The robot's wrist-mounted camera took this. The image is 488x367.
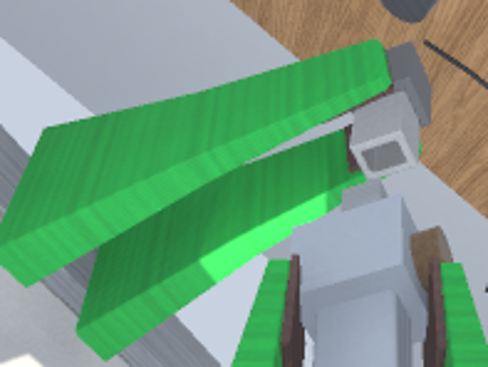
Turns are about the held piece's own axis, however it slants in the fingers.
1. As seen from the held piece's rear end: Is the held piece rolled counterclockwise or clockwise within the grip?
counterclockwise
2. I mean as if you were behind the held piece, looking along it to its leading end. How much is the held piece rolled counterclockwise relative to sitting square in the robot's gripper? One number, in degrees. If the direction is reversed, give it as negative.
23
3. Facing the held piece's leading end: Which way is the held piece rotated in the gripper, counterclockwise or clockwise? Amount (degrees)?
clockwise, 23 degrees
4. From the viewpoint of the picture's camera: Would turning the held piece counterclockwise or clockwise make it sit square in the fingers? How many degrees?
clockwise, 23 degrees
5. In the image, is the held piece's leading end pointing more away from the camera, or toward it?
away
